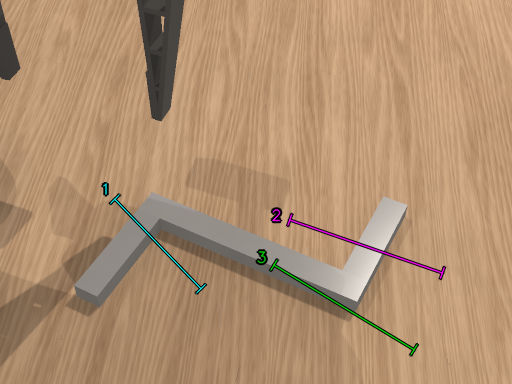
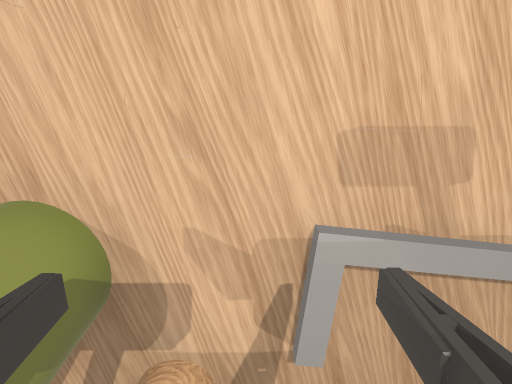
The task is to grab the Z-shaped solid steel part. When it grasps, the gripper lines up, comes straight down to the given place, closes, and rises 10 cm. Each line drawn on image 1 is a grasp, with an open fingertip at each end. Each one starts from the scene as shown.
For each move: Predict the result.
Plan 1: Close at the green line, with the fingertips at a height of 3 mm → A finger hits the Z-shaped solid steel part on the way in.
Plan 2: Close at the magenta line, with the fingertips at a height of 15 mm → The fingers miss it, and close on air.
